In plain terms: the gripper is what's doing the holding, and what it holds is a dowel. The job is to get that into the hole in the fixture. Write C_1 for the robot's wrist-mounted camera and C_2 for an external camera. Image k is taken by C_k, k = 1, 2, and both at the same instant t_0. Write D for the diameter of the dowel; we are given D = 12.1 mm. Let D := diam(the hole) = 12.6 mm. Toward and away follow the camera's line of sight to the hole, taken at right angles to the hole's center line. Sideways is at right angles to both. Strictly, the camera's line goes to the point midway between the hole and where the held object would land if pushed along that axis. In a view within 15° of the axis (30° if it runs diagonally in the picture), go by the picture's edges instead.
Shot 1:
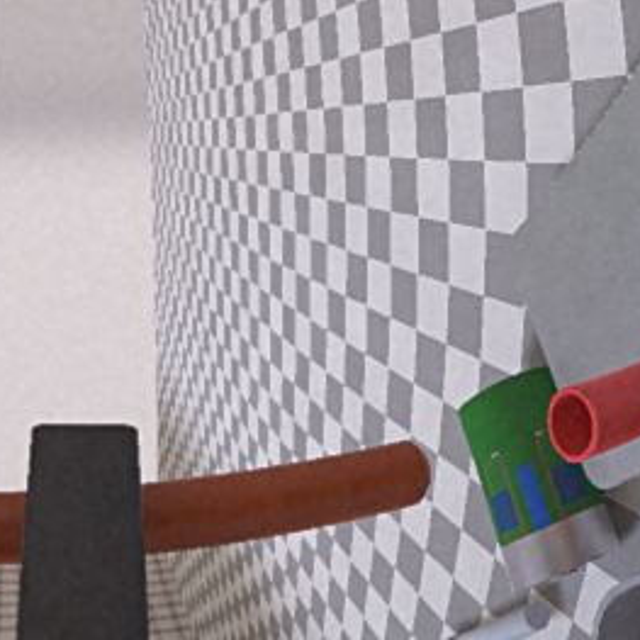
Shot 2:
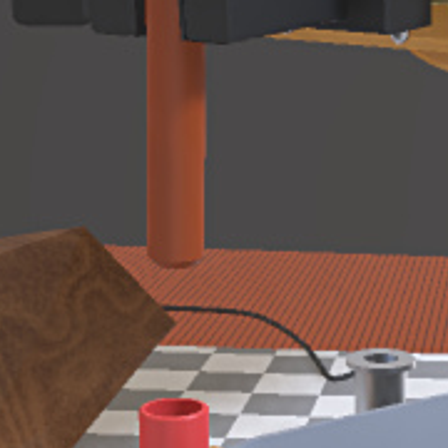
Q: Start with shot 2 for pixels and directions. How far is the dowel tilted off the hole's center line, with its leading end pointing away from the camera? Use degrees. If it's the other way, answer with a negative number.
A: 0
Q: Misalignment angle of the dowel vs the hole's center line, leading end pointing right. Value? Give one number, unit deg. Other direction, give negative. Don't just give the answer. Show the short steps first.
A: Leading end at (176, 264)
50 mm back along its center line: (175, 33)
If it were straight, that would be at (174, 33)
The difference has a component of 1.3 px right
At about 4.88 px/mm, that's 1.3 / 4.88 = 0.3 mm
Its back end leans asin(0.3 / 50) = 0° that way
=> 0
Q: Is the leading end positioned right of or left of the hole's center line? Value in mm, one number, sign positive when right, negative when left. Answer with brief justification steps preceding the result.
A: Leading end at (176, 264), hole at (174, 407)
Gap along the axis ≈ 33.1 mm
Pushed straight in, it lands at (177, 410)
Its miss has a component of 3.0 px right
Scale that way ≈ 4.64 px/mm
Offset = 3.0 / 4.64 = 0.6 mm
=> 0.6
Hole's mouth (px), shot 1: (571, 425)
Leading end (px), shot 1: (419, 470)
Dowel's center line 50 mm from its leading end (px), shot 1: (130, 520)
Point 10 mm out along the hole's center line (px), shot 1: (531, 438)
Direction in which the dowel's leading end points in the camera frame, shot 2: [-0.04, 0.98, 0.18]
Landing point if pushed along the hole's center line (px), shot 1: (563, 427)
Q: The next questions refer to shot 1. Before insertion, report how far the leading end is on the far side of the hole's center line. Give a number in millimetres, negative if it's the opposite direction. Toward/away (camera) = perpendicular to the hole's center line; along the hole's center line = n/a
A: 2.4
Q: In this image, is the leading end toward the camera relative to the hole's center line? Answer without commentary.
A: No
